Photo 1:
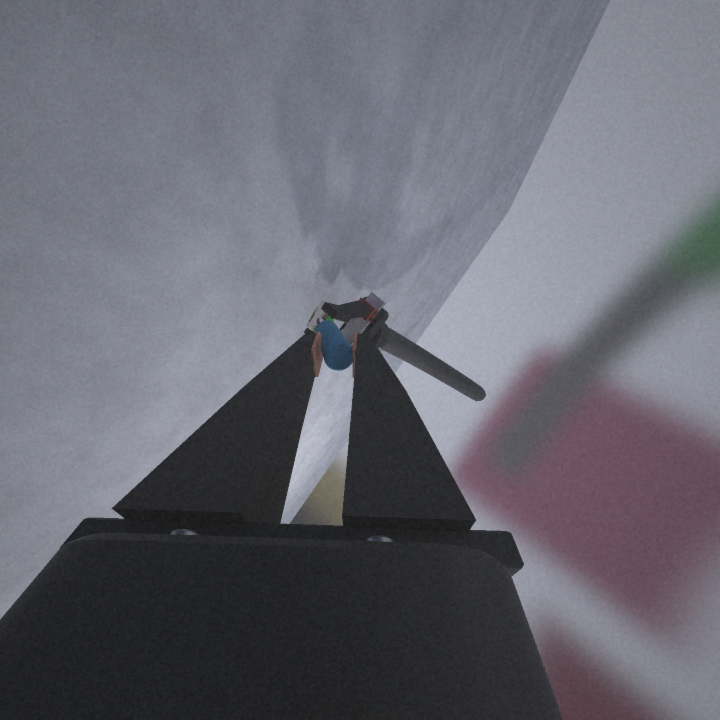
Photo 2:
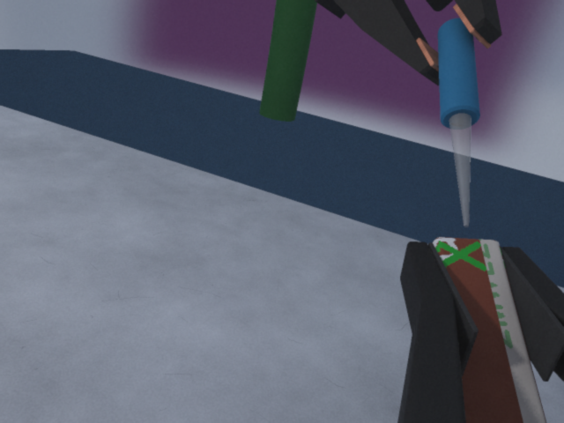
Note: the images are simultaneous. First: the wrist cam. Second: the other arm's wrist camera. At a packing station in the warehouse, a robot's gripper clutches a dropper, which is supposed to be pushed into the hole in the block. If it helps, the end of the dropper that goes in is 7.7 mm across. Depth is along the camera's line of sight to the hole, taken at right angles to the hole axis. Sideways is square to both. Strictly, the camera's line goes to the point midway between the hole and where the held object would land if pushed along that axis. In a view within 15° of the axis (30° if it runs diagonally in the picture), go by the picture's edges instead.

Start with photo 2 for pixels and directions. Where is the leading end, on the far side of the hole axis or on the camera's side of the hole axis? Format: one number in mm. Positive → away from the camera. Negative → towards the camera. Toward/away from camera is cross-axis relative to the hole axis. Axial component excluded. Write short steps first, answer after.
Photo 2: leading end at (466,226), hole at (462,251)
Photo 1: leading end at (320,317), hole at (321,322)
Let g be the gap along the axis, d the offset away from photo 2's camera, and s the offset to the right in photo 2
s ≈ 2.8 mm
In photo 2 it looks 8.1 mm out along the axis: 0.89 g - 0.45 d + 0.01 s = 8.1
In photo 1 it looks -1.8 mm across the axis (right is positive): -0.69 d + 0.72 s = -1.8
Solving: g = 11.9 mm, d = 5.5 mm
Answer: +5.5
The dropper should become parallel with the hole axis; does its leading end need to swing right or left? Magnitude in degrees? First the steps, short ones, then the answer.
Leading end at (466,226)
50 mm back along its center line: (459,108)
If it were straight, that would be at (442,118)
The difference has a component of 18.6 px right
At about 2.81 px/mm, that's 18.6 / 2.81 = 6.6 mm
Its rear end leans asin(6.6 / 50) = 8° that way, so its leading end points left
Answer: 8° right
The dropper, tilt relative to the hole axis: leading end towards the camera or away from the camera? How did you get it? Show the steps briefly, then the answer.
Leading end at (466,226)
50 mm back along its center line: (459,108)
If it were straight, that would be at (442,118)
The difference has a component of 6.6 px towards the camera
At about 1.8 px/mm, that's 6.6 / 1.8 = 3.7 mm
Its rear end leans asin(3.7 / 50) = 4° that way, so its leading end points away from the camera
Answer: Away
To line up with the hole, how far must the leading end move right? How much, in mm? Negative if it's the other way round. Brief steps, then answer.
Leading end at (466,226), hole at (462,251)
Gap along the axis ≈ 11.9 mm
Pushed straight in, it lands at (473,258)
Its miss has a component of 9.8 px right
Scale that way ≈ 3.47 px/mm
Offset = 9.8 / 3.47 = 2.8 mm
Answer: -2.8
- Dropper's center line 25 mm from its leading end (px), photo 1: (323,324)
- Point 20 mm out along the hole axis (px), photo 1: (319,327)
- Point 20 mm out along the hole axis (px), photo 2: (451,198)
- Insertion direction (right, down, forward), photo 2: [-0.05, 0.83, -0.55]
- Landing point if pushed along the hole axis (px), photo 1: (321,314)
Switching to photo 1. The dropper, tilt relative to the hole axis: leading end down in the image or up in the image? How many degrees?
1° up
